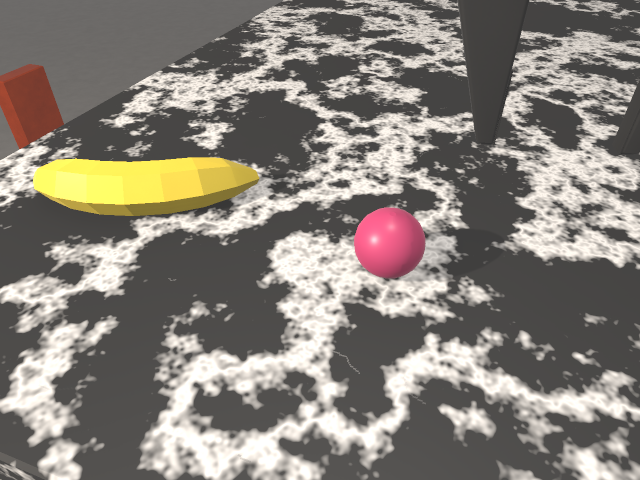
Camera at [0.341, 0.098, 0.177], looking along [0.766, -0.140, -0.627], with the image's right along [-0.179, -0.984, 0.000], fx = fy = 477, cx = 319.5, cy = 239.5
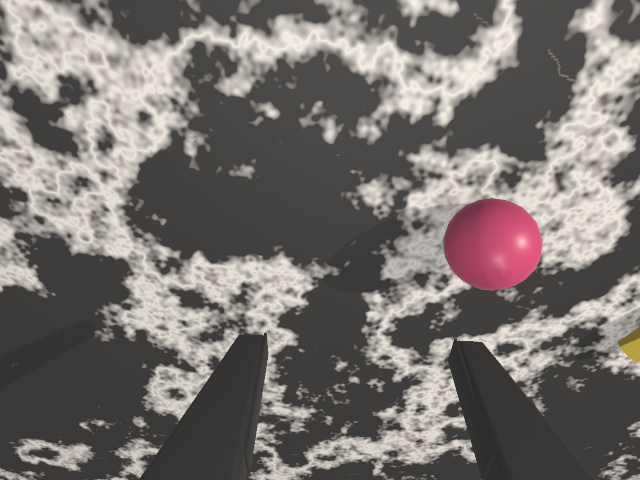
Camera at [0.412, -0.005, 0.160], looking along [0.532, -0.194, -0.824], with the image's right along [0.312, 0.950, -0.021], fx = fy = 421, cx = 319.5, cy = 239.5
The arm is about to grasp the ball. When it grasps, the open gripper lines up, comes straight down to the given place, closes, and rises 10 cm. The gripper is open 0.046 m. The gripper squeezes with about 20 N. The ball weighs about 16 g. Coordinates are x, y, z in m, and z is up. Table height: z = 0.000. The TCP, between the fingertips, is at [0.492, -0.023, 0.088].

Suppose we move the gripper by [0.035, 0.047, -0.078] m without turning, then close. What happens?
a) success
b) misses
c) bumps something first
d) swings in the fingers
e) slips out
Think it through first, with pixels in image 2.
Open fingertips: [424, 235] and [531, 238]
Their height above the table: 0.010 m
Way in: clear.
The fingers overlap it by 0.027 m from their tips.
Width at the pads: 0.036 m
Once gripped, the pads press on it head-on.
Weight: about 16 g
Center of mass: [490, 244], 0.002 m horizontally from the middle of where it's gripped
The pads can hold that.
Answer: a
